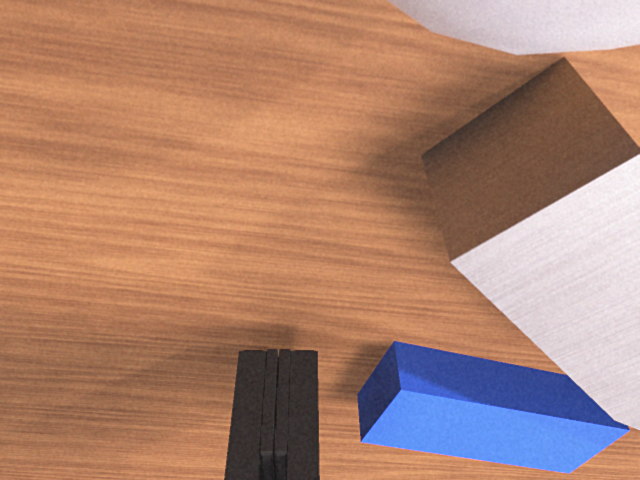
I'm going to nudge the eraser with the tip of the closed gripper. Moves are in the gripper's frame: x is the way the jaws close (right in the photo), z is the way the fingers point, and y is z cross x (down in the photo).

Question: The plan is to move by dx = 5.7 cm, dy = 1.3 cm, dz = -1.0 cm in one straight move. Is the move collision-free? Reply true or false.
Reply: false

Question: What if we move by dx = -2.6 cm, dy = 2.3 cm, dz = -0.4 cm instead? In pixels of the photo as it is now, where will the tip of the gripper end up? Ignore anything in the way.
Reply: (166, 447)

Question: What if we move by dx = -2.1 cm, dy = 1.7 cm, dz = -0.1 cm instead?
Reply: (188, 426)
